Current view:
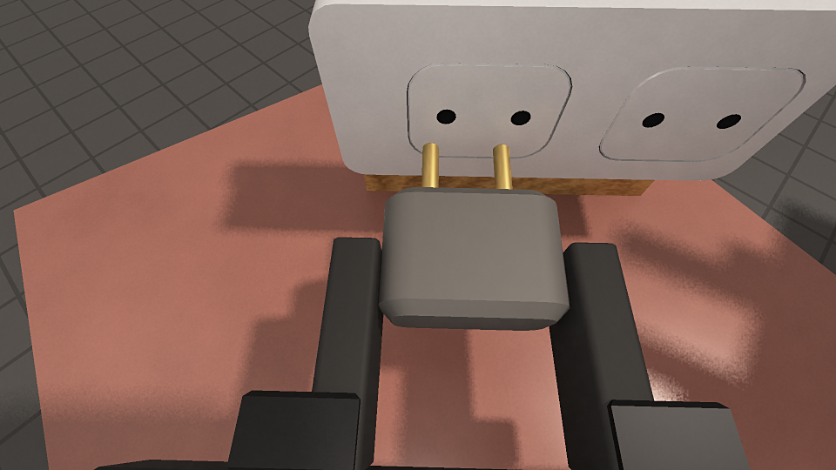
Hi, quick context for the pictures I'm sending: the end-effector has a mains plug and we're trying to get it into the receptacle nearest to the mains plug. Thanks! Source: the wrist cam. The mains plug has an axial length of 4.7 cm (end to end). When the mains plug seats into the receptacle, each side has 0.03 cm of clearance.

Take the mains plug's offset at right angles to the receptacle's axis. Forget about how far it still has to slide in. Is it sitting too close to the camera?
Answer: No
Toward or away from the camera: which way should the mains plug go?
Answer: Toward the camera
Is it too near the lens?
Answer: No
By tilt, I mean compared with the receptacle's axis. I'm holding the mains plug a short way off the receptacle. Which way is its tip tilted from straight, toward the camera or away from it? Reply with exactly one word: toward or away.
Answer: toward
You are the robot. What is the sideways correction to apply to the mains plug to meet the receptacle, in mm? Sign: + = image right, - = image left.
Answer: +5 mm
